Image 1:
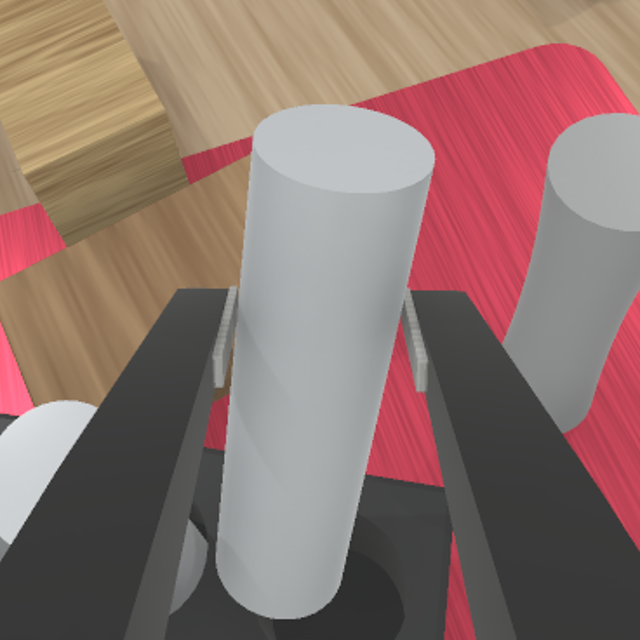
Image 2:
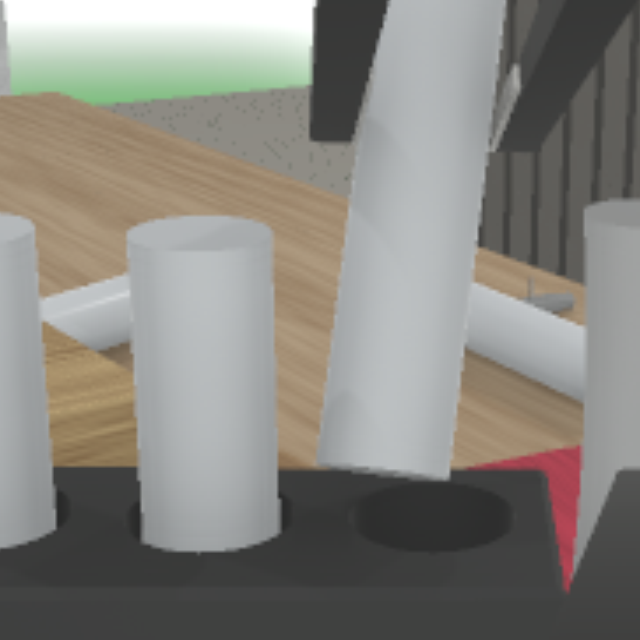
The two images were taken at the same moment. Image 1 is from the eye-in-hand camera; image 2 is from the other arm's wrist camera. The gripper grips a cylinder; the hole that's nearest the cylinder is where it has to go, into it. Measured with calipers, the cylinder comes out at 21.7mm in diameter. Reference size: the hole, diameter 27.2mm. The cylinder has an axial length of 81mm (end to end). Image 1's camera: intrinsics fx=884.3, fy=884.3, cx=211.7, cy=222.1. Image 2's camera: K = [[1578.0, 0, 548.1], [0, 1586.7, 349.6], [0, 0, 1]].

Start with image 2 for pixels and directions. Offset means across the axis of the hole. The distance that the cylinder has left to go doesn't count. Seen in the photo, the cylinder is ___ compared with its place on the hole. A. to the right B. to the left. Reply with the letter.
B

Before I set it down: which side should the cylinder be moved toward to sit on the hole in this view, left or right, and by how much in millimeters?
Right, 8.3 millimeters

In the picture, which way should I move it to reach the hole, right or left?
right

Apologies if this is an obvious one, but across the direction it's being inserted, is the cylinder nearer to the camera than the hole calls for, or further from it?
further

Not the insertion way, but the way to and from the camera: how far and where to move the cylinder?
1.5 mm closer to the camera

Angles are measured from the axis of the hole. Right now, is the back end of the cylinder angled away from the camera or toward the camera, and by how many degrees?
Away from the camera, 26 degrees

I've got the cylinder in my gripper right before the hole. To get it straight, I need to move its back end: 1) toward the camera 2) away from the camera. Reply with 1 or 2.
1

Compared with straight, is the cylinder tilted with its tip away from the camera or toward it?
It's tilted with its tip toward the camera.

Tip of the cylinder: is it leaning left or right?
Left.

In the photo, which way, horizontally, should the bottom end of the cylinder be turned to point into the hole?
Right

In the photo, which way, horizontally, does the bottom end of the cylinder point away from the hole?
Left
